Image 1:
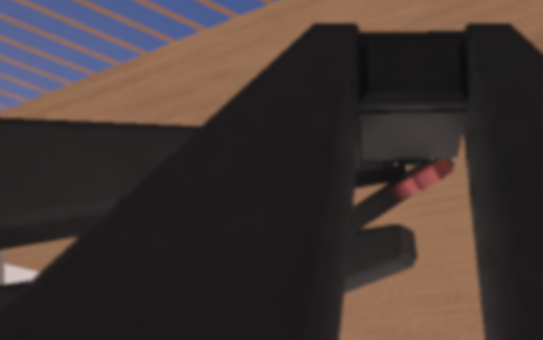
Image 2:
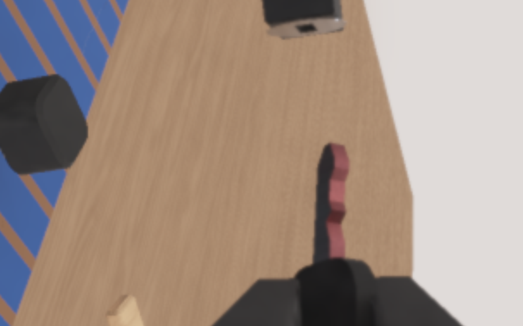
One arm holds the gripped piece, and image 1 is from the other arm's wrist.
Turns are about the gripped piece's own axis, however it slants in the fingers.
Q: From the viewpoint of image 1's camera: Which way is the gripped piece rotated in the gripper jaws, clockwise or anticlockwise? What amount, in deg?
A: anticlockwise, 28°
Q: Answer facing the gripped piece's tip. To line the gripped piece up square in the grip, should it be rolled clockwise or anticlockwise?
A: clockwise
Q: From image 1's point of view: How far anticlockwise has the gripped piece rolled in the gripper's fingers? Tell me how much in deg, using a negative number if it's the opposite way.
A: 28
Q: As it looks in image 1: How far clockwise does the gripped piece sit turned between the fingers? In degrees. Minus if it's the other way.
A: -28
